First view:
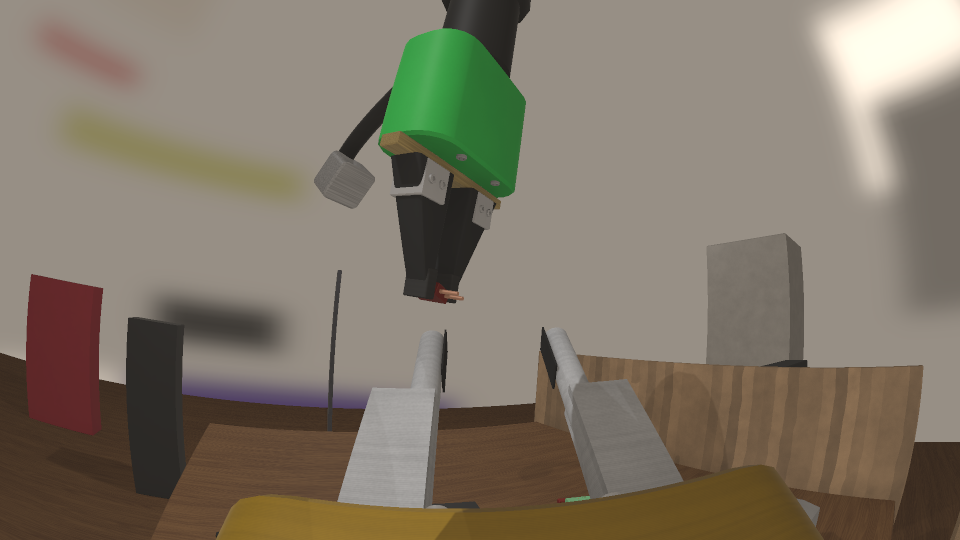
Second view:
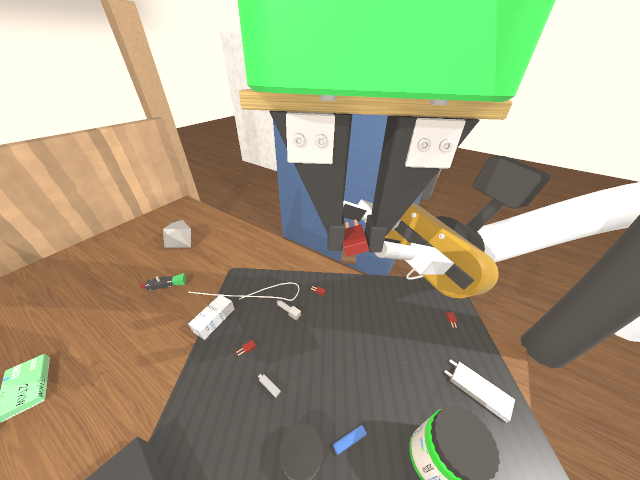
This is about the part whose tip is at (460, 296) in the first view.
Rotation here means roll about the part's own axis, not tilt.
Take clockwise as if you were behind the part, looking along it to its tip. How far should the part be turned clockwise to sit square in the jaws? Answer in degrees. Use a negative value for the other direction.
+20
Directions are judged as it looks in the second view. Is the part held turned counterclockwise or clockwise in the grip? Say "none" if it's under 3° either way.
Counterclockwise
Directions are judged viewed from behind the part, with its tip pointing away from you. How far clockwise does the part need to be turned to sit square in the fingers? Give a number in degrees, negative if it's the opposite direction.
+20
